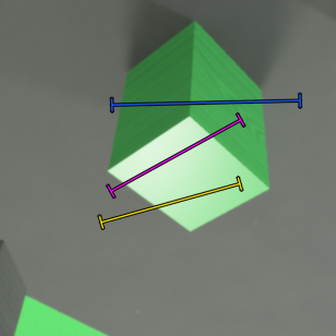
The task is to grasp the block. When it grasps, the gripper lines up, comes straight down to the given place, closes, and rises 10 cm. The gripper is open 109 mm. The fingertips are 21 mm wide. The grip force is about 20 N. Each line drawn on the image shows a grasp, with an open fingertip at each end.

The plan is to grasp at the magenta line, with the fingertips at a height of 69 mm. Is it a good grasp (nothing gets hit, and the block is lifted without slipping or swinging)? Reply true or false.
true
